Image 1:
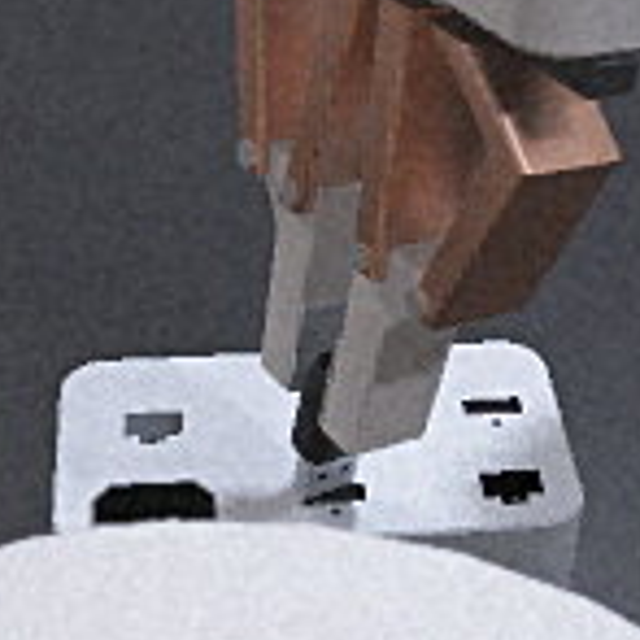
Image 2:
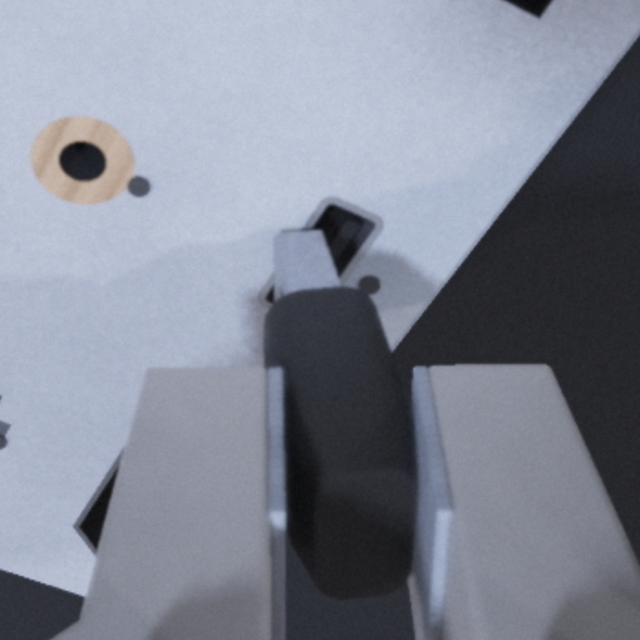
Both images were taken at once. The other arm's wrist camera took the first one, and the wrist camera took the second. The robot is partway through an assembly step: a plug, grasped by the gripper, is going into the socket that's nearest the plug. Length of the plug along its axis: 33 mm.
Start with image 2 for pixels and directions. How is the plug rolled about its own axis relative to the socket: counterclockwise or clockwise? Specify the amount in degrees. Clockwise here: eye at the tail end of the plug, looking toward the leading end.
28° counterclockwise
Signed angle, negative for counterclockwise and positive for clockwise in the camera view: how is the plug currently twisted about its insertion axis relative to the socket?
-28°
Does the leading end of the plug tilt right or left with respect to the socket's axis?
left
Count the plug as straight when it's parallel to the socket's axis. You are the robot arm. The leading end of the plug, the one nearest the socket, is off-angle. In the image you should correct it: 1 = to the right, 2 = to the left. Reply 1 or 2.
1
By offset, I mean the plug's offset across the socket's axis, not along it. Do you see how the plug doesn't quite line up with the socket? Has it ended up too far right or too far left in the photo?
It's ended up too far left.
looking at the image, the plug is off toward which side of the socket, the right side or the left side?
the left side
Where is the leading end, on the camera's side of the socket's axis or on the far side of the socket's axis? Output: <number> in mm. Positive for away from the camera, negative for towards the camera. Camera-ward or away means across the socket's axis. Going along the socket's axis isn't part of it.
1.3
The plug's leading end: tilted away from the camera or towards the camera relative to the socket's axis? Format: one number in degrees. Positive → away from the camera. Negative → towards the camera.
5
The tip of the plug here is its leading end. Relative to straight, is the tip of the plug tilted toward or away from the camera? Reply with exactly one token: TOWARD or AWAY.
AWAY
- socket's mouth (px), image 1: (333, 493)
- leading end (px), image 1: (322, 483)
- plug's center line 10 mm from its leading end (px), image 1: (330, 448)
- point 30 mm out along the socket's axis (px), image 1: (335, 376)
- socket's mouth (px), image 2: (319, 262)
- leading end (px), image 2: (298, 287)
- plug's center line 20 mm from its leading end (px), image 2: (334, 423)
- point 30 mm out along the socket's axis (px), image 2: (328, 503)
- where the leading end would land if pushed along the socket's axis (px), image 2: (297, 274)
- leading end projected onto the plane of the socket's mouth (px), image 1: (322, 490)
